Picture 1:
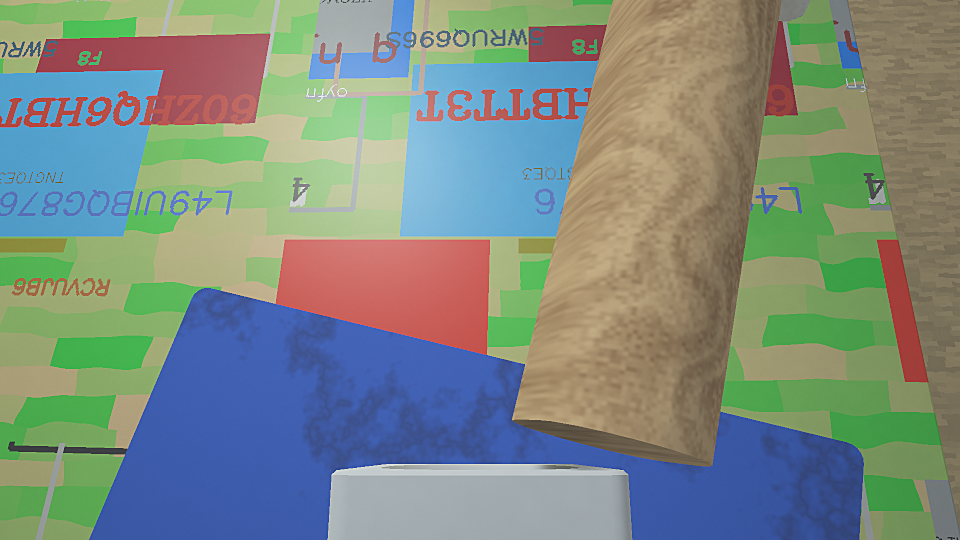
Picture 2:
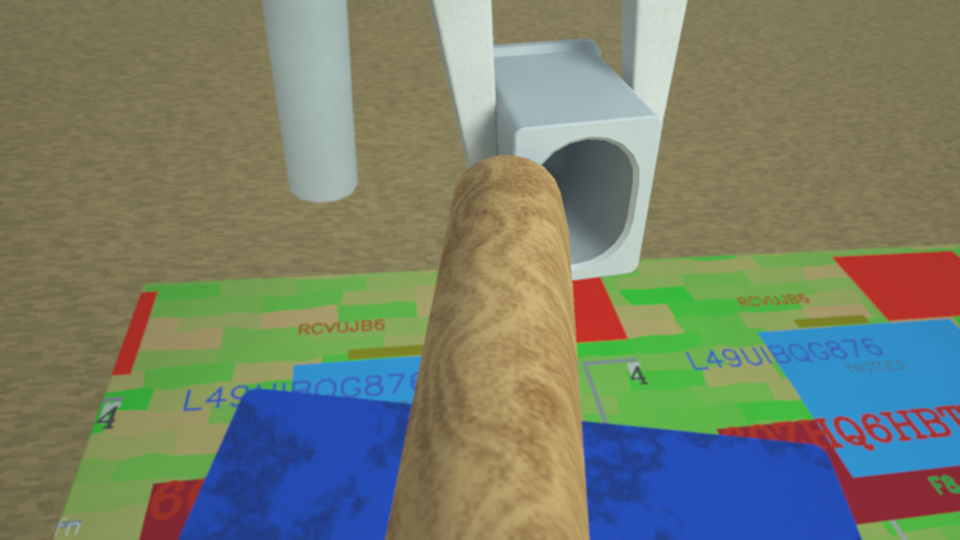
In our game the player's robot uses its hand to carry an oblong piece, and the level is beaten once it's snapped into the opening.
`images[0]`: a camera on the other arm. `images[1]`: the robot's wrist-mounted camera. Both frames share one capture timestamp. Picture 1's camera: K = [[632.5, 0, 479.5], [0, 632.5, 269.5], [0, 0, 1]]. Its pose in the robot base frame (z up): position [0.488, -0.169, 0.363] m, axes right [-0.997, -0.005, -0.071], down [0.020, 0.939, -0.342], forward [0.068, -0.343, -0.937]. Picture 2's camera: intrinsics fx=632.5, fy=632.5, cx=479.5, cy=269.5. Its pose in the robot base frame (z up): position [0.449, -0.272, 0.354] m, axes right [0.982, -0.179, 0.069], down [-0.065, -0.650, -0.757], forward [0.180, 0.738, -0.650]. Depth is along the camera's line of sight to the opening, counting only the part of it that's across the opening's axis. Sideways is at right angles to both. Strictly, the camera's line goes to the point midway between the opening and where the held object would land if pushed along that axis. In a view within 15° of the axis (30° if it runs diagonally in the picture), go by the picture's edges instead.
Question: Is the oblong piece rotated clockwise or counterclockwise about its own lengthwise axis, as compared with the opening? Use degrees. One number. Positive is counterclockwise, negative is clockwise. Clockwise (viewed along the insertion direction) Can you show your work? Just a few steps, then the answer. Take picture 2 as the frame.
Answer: Across its leading end, its midline runs from [461, 230] to [564, 211]
Matched to the opening, that would run from [459, 219] to [565, 223]
So it's rolled about 14° counterclockwise
Final answer: 14
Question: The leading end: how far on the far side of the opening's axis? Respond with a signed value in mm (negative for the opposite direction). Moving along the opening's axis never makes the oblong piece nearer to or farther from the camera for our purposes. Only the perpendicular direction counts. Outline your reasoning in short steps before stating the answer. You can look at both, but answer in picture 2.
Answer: Picture 2: leading end at [512, 221], opening at [582, 208]
Picture 1: leading end at [603, 441], opening at [480, 466]
Let g be the gap along the axis, d the offset away from picture 2's camera, and s the offset to the right in picture 2
s ≈ -13.5 mm
In picture 2 it looks -4.8 mm out along the axis: 0.61 g + 0.79 d + 0.07 s = -4.8
In picture 1 it looks 2.9 mm out along the axis: 1.0 g + 0.02 d - 0.01 s = 2.9
Solving: g = 2.9 mm, d = -7.1 mm
Final answer: -7.1
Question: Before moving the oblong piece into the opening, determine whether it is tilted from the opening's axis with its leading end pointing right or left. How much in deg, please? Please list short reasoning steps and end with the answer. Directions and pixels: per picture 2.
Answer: Leading end at [512, 221]
50 mm back along its center line: [500, 429]
If it were straight, that would be at [595, 422]
The difference has a component of 86.5 px left
At about 7.4 px/mm, that's 86.5 / 7.4 = 11.7 mm
Its rear end leans asin(11.7 / 50) = 14° that way, so its leading end points right
Final answer: Right, 14°
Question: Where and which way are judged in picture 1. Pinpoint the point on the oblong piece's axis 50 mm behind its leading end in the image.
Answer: [671, 98]
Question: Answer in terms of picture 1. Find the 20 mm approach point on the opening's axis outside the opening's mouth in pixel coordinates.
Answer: [480, 308]
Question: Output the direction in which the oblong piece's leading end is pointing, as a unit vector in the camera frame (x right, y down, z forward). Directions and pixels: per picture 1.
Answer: [-0.25, 0.93, -0.28]
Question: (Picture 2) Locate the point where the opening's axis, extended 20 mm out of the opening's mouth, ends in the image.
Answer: [616, 267]
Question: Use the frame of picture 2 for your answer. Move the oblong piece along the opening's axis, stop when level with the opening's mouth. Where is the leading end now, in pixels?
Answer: [508, 213]
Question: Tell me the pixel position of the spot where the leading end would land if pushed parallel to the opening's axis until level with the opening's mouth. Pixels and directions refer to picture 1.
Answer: [604, 466]
